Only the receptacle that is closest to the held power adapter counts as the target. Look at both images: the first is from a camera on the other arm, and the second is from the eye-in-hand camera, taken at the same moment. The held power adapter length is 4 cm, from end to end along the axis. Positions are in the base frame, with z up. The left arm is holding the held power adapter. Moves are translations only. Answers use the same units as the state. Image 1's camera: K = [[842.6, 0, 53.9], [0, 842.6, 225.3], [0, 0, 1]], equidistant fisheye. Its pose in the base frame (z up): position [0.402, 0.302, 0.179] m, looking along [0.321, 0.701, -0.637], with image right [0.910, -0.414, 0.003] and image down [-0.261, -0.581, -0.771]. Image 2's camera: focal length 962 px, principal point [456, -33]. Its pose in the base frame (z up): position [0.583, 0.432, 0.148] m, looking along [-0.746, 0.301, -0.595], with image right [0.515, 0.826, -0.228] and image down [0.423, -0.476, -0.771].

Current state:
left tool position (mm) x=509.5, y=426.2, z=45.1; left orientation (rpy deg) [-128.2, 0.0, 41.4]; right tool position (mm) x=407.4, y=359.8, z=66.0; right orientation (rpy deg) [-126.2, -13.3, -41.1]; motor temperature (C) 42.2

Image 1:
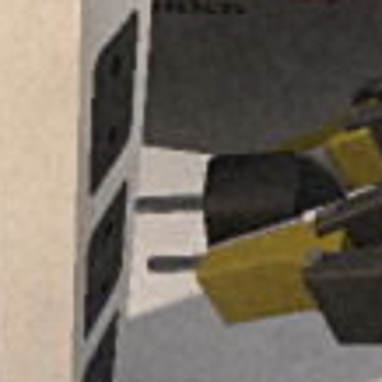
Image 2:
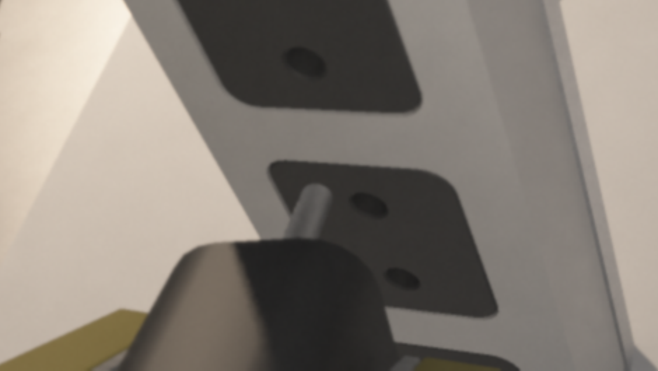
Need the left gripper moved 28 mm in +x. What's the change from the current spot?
x=28.0, y=0.0, z=0.0
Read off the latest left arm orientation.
[-128.2, 0.0, 41.4]
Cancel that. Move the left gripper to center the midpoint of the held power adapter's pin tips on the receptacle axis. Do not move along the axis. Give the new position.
x=510.1, y=426.8, z=32.6
